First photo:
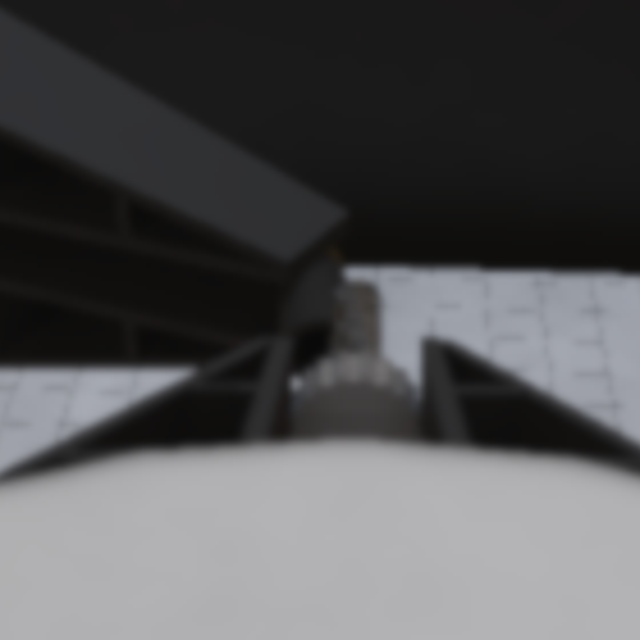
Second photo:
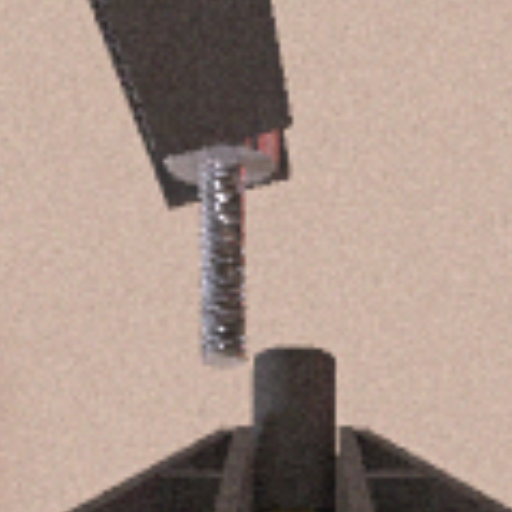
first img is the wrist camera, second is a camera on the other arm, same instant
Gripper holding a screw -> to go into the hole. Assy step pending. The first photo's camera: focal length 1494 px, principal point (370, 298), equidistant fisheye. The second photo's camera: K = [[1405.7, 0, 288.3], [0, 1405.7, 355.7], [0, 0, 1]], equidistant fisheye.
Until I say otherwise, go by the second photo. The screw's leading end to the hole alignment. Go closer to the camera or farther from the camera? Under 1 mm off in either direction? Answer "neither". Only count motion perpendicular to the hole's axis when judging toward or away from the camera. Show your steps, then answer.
The second photo: tip at (223, 362), hole at (294, 360)
The first photo: tip at (357, 298), hole at (320, 352)
Let g be the gap along the axis, d the offset away from the second photo's camera, and s the offset to the right in the second photo
s ≈ -8.6 mm
In the second photo it looks -0.3 mm out along the axis: 0.94 g - 0.34 d - 0.01 s = -0.3
In the first photo it looks 5.5 mm across the axis (right is positive): 1.0 d - 0.09 s = 5.5
Solving: g = 1.3 mm, d = 4.7 mm
So: closer
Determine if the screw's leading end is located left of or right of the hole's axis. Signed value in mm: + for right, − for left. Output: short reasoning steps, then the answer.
Tip at (223, 362), hole at (294, 360)
Gap along the axis ≈ 1.3 mm
Pushed straight in, it lands at (223, 372)
Its miss has a component of 70.7 px left
Scale that way ≈ 8.26 px/mm
Offset = 70.7 / 8.26 = 8.6 mm
So: -8.6
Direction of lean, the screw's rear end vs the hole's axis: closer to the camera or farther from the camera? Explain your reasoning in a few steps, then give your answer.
Tip at (223, 362)
20 mm back along its center line: (222, 209)
If it were straight, that would be at (227, 215)
The difference has a component of 6.5 px closer to the camera
At about 3.44 px/mm, that's 6.5 / 3.44 = 1.9 mm
Its rear end leans asin(1.9 / 20) = 5° that way, so its tip points farther from the camera
So: closer
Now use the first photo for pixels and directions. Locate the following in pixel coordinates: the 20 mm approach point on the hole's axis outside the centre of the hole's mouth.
(331, 441)
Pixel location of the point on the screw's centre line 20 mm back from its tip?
(356, 380)
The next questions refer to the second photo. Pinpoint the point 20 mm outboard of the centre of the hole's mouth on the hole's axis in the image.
(294, 209)
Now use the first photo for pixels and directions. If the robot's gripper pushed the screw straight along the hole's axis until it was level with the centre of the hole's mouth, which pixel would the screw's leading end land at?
(356, 293)
